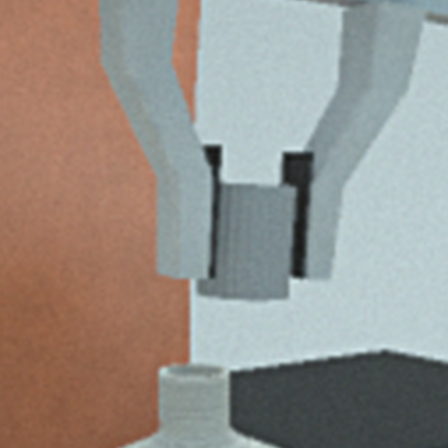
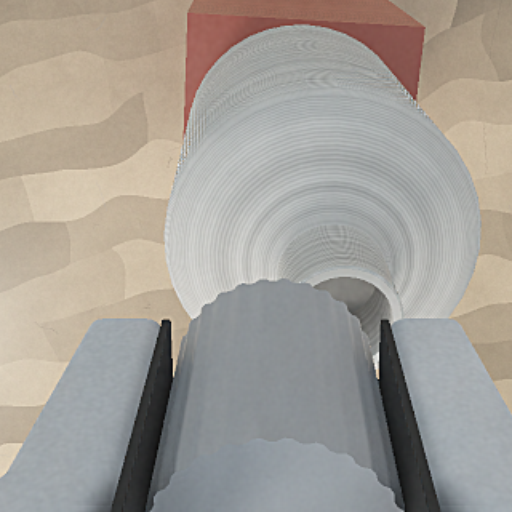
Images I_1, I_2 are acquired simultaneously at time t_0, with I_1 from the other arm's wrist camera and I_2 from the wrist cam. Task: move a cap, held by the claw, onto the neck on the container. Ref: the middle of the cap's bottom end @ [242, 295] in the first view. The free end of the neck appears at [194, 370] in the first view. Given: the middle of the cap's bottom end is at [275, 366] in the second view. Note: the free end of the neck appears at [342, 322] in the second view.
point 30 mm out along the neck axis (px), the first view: [194, 262]
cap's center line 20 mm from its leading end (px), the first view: [246, 222]
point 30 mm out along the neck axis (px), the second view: [372, 449]
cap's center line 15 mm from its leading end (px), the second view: [275, 441]
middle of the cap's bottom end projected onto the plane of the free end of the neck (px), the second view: [269, 288]
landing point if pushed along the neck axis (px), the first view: [241, 370]

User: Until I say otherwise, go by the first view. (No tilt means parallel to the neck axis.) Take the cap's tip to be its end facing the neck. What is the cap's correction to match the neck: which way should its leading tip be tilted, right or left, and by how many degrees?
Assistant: Right, 2 degrees

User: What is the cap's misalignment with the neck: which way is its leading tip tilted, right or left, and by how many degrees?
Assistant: Left, 2 degrees

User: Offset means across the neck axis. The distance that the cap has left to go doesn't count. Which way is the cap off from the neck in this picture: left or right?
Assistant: right

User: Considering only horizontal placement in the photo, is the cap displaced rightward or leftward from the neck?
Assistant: It's displaced rightward.

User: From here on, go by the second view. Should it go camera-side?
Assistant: No.

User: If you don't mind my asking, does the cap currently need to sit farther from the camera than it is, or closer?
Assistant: farther
